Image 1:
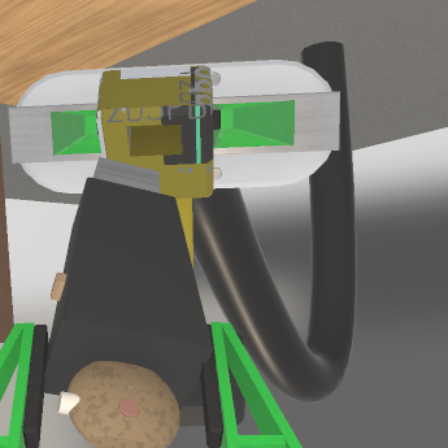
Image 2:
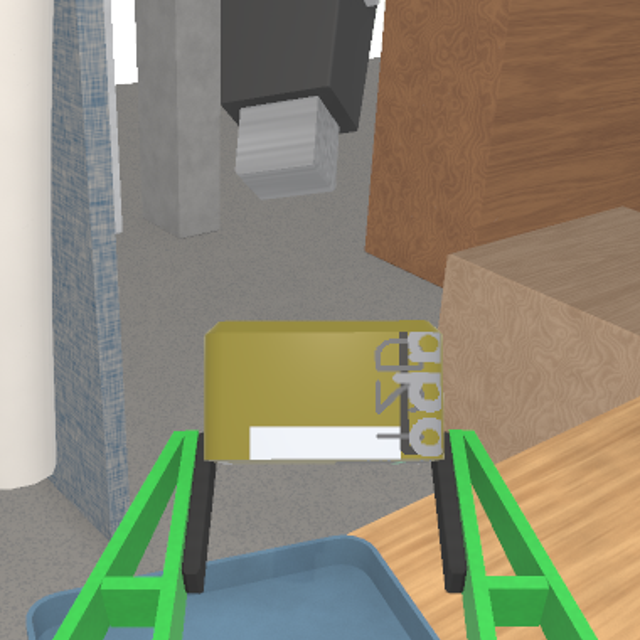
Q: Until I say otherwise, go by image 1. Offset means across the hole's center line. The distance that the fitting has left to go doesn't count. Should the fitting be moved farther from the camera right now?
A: Yes

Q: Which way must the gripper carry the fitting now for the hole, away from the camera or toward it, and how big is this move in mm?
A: Away from the camera, 12.1 mm.

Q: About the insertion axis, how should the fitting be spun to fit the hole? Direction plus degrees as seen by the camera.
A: CCW 21°

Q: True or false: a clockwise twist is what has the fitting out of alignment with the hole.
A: True

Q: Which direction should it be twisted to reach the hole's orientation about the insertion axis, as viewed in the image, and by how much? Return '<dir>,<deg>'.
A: counterclockwise,21

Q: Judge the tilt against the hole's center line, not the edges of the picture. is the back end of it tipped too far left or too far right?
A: right

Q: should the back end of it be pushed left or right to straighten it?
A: left

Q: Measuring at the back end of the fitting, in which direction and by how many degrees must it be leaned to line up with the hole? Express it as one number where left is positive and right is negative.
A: +3°

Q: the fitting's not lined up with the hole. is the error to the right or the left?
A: to the left

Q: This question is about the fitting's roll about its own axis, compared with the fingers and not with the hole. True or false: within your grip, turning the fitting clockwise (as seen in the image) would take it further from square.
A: True

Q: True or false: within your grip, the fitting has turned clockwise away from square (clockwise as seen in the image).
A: True

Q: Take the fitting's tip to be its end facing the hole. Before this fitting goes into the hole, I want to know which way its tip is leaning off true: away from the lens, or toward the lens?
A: Away from the lens

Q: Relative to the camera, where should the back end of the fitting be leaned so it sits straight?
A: Away from the camera
